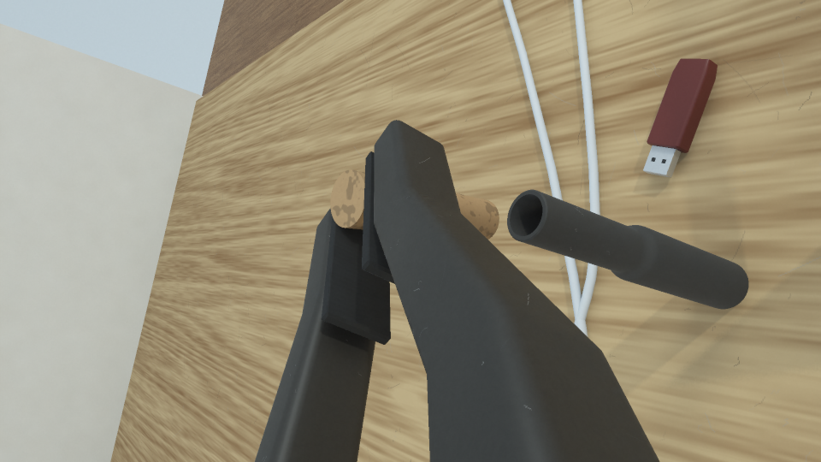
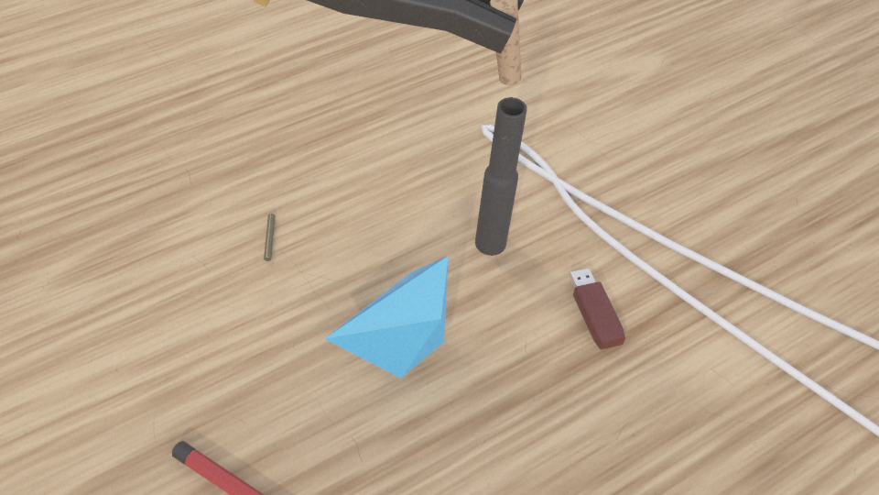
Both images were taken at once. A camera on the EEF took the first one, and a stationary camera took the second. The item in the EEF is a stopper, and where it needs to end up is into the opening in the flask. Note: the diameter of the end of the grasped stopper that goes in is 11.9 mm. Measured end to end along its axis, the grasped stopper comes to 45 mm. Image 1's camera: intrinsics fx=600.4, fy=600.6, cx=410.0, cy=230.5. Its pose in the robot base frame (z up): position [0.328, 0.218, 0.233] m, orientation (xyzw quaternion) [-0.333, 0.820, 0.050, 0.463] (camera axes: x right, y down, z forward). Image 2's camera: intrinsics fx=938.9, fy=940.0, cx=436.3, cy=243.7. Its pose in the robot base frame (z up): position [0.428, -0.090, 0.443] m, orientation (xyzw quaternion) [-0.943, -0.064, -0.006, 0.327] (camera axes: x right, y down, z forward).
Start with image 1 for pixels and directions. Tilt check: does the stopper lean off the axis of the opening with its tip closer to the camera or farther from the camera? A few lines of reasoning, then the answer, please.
If it were straight, the stopper would be seen about 49° from end-on
It's seen about 41° from end-on
Its rear end leans 49 - 41 = 8° closer to the camera, so its tip points farther from the camera
So: Farther
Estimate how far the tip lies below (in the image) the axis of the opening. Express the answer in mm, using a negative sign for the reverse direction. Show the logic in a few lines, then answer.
Tip at [482, 220], opening at [525, 215]
Gap along the axis ≈ 15.4 mm
Pushed straight in, it lands at [522, 233]
Its miss has a component of 18.4 px down in the image
Scale that way ≈ 3.55 px/mm
Offset = 18.4 / 3.55 = 5.2 mm
So: 5.2
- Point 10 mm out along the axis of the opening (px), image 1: [500, 206]
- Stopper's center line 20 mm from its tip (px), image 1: [429, 212]
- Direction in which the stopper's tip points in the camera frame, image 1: [0.73, 0.09, 0.68]
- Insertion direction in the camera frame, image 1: [0.79, 0.23, 0.57]
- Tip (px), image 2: [510, 77]
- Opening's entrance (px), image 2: [512, 107]
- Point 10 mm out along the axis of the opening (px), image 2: [514, 92]
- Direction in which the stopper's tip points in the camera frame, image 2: [0.13, 0.65, 0.75]
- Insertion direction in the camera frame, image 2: [-0.05, 0.62, 0.79]
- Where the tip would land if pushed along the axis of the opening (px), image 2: [506, 100]
